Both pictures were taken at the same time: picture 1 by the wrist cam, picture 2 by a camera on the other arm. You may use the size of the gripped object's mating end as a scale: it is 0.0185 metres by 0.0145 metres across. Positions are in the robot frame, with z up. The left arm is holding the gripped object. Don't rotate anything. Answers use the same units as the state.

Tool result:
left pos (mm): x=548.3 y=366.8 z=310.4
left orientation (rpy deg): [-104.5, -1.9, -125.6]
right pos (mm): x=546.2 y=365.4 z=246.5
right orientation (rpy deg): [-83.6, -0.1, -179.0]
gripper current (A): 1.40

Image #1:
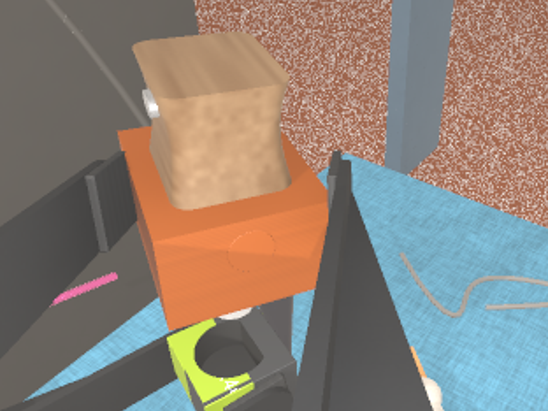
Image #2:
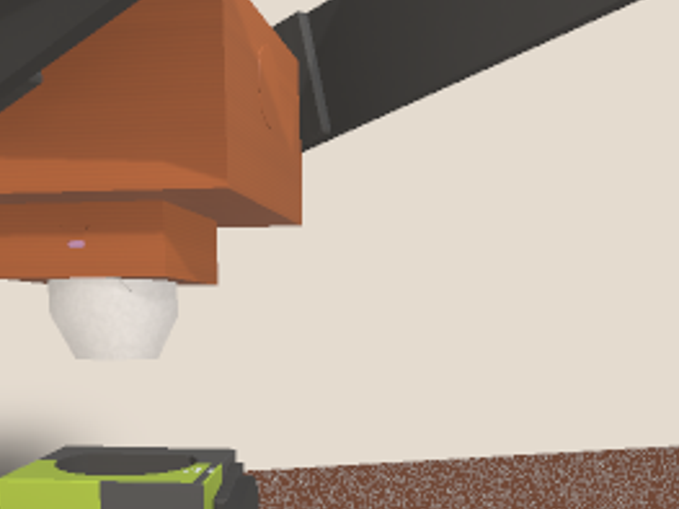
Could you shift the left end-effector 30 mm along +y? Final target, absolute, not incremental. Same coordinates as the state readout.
x=548.3 y=396.8 z=310.4
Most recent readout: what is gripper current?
1.40 A
